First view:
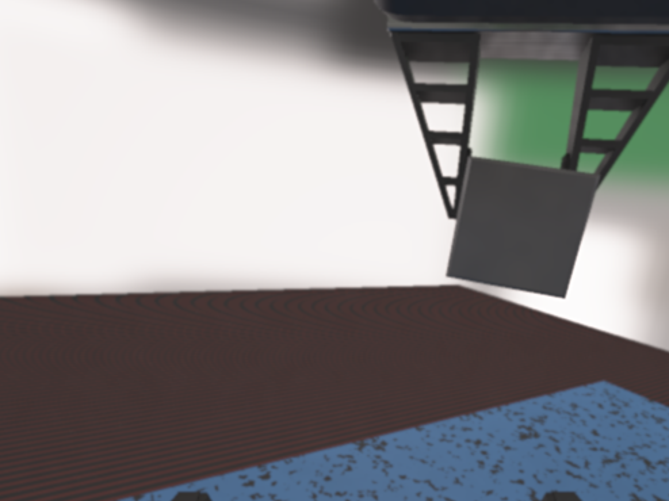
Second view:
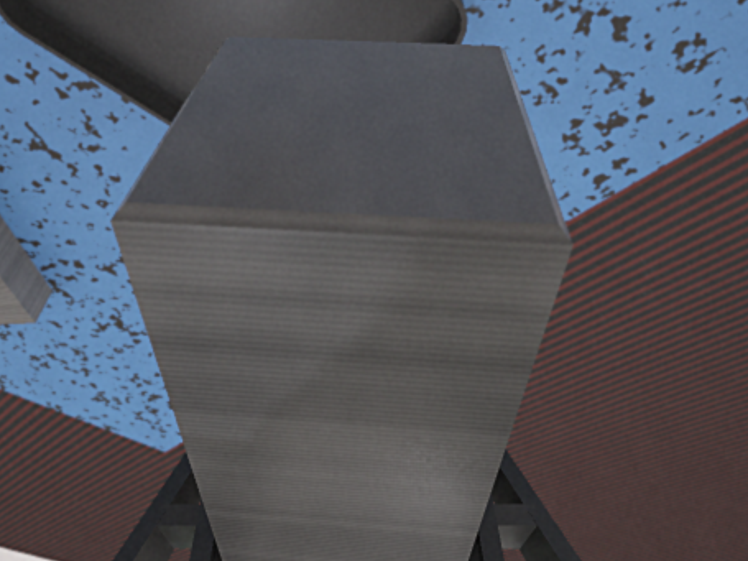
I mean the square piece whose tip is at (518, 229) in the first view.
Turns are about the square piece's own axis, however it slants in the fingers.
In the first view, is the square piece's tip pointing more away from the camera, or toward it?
Toward
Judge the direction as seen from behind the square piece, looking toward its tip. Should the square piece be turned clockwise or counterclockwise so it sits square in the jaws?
Clockwise
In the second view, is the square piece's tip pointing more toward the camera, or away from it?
Toward
